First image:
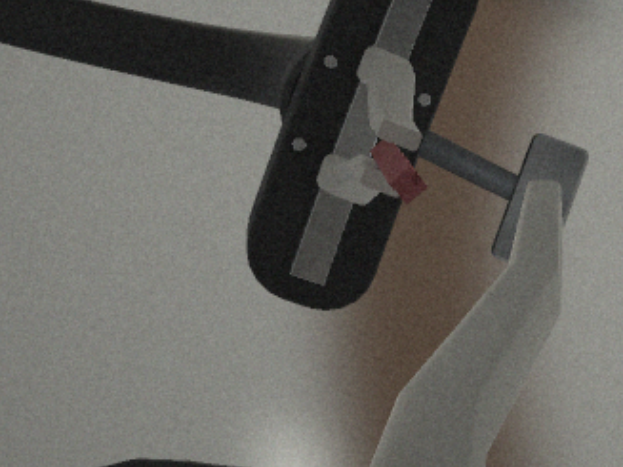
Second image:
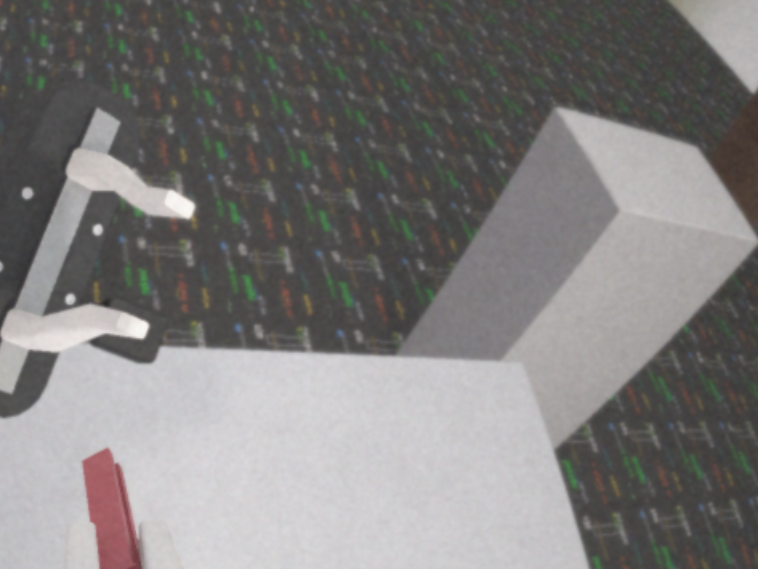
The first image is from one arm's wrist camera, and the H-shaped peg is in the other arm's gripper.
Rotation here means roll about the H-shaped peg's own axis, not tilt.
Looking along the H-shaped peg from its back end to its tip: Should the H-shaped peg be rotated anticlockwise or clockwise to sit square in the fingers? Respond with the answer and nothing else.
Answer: clockwise
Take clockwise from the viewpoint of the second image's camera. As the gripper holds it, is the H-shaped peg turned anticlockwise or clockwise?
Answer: anticlockwise
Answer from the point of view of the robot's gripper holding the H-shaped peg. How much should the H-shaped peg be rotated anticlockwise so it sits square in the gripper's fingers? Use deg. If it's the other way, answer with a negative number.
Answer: -29
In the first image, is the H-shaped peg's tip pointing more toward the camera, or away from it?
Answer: toward
